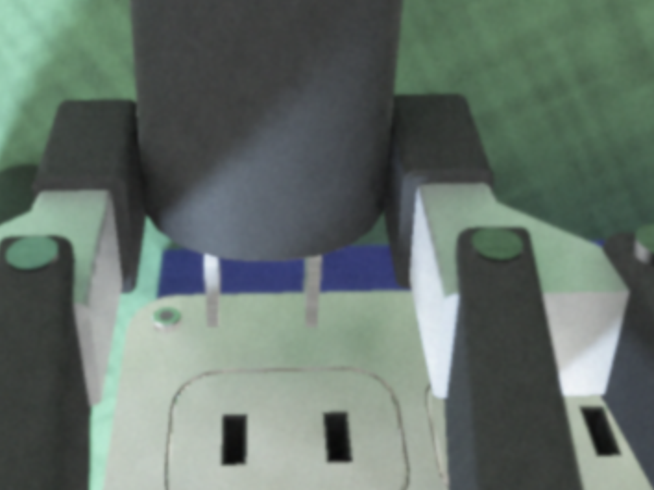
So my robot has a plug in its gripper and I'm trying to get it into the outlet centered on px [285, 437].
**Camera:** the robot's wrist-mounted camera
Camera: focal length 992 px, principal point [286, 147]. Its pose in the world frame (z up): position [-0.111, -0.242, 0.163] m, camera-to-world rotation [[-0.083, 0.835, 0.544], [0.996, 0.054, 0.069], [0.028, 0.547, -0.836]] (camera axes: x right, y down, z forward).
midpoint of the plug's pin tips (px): [261, 312]
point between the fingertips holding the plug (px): [264, 152]
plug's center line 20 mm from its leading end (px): [263, 188]
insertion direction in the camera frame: [0.00, 0.84, 0.55]
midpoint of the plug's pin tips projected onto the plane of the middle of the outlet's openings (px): [262, 353]
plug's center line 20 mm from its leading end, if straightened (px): [259, 188]

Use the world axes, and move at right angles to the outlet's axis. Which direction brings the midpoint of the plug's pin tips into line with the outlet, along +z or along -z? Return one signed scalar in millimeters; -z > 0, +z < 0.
-14.5

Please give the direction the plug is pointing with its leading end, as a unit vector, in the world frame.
[1.00, 0.06, 0.00]

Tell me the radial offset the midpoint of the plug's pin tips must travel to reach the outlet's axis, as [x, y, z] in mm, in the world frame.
[-0.2, 2.7, 14.5]

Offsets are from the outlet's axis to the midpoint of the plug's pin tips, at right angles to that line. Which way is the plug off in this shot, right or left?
It's off to the left.

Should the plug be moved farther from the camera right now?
No

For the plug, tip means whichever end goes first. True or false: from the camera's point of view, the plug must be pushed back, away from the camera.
False
